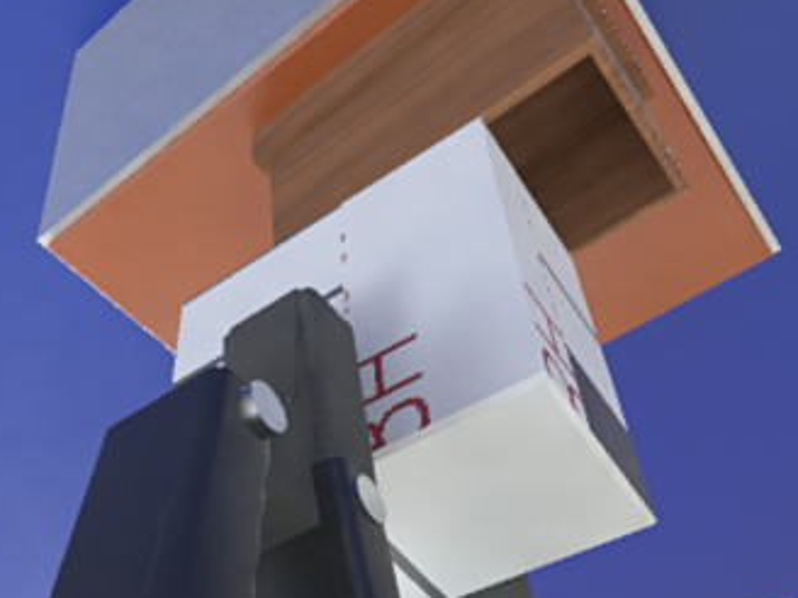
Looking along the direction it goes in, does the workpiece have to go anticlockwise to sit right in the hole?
Yes
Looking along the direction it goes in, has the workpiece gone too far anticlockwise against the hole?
No
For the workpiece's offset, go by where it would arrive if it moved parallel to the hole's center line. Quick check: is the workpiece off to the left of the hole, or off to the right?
It's off to the left.
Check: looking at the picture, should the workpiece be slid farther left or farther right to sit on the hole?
Farther right
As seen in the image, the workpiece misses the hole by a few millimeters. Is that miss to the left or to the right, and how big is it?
To the left, 16.1 mm
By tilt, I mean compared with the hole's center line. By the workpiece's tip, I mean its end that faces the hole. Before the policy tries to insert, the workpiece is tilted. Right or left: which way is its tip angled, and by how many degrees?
Right, 2 degrees
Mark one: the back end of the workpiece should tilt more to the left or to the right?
right
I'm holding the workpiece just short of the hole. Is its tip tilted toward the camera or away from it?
Away from the camera.
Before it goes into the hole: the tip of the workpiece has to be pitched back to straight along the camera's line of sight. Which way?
Toward the lens
